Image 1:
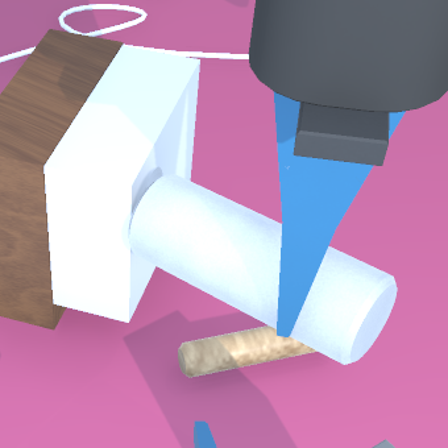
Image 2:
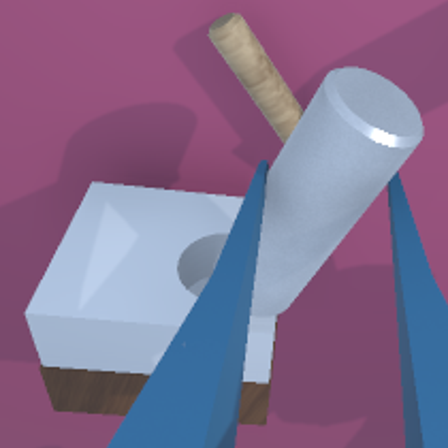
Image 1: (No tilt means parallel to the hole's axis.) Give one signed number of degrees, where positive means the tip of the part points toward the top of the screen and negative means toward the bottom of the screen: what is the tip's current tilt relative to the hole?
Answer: 12
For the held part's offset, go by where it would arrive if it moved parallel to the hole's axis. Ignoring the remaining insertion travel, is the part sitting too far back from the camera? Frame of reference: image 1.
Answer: No.
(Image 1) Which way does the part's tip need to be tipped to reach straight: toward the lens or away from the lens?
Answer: Toward the lens, by 16°.
